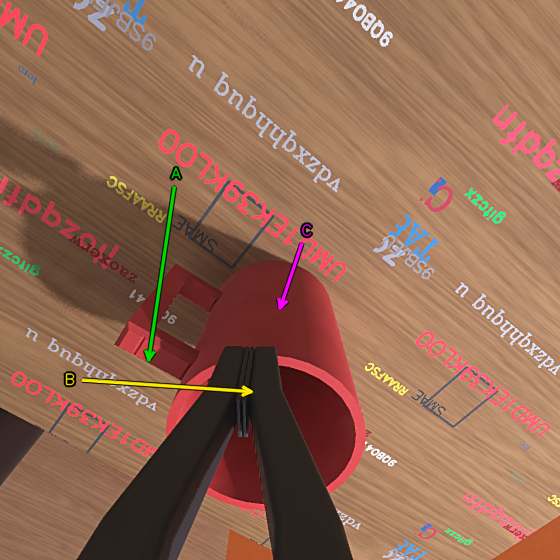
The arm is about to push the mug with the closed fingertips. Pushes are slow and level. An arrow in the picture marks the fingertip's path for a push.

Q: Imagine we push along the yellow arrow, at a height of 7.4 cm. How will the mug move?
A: It slides along with almost no turn.

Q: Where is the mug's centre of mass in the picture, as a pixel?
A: [259, 350]
